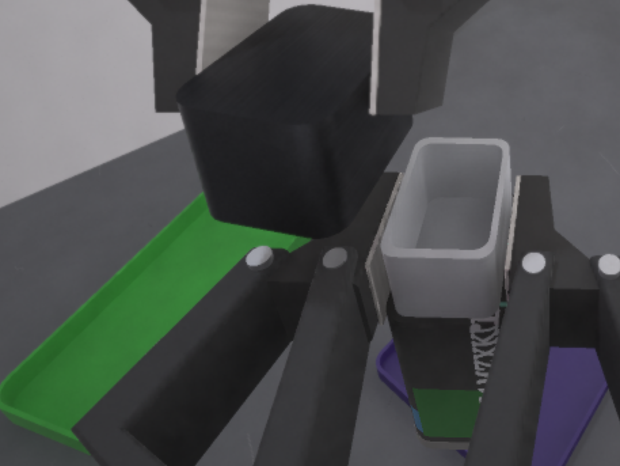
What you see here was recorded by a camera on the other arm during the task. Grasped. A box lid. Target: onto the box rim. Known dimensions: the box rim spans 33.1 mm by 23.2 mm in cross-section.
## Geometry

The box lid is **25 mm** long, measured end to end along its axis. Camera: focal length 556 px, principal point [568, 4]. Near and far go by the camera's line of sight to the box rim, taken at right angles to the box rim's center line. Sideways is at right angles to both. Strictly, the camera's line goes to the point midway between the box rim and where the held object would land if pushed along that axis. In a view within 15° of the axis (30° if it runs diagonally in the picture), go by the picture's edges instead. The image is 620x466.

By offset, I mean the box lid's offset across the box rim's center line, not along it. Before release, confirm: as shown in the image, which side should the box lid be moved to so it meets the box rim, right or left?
Right

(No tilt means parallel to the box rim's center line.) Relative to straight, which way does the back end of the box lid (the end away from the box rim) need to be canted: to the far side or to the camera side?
Camera side

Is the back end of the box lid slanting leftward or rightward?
It slants rightward.

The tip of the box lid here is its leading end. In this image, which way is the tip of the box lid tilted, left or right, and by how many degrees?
Left, 5 degrees

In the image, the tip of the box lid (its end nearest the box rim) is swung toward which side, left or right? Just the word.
left

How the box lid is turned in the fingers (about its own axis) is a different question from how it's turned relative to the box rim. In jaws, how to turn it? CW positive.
-8°

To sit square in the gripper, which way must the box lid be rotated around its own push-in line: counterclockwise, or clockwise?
It must be rotated counterclockwise, by 8 degrees.

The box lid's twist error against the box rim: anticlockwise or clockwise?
The twist error is clockwise.

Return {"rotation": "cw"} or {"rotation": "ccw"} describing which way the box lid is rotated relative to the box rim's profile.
{"rotation": "cw"}
